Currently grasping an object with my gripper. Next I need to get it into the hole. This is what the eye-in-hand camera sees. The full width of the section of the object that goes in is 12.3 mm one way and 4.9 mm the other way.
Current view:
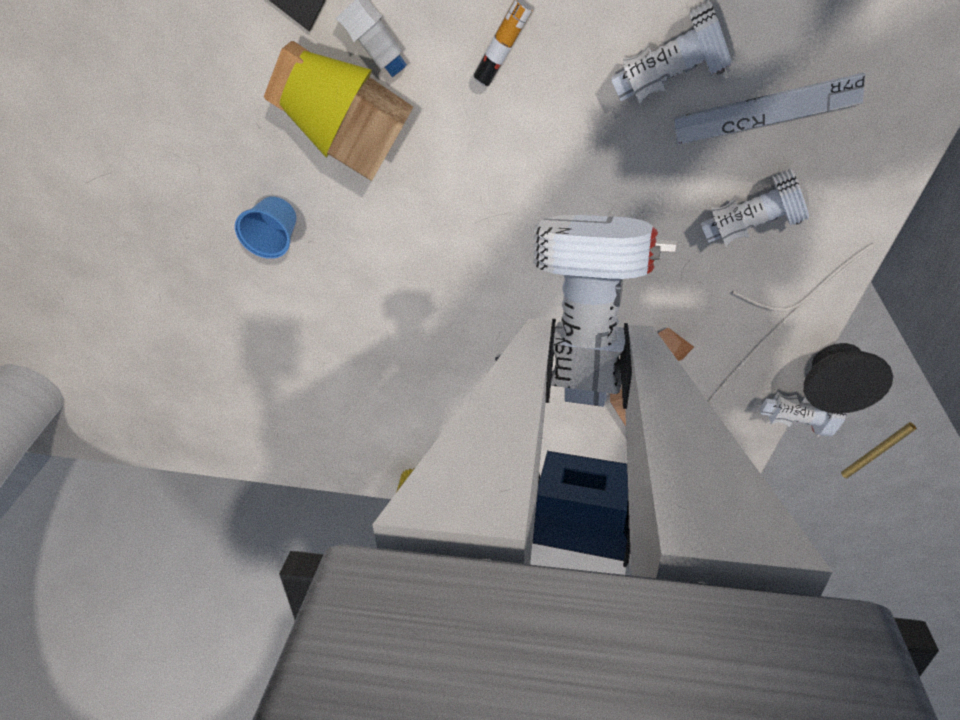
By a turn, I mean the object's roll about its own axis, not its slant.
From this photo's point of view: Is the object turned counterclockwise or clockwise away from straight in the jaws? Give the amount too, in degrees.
clockwise, 9°
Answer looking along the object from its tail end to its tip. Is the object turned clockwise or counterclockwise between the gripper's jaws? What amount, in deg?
clockwise, 9°
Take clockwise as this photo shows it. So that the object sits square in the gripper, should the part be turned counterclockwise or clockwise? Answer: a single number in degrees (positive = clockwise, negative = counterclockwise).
-9
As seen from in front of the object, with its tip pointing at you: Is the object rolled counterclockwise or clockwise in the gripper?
counterclockwise
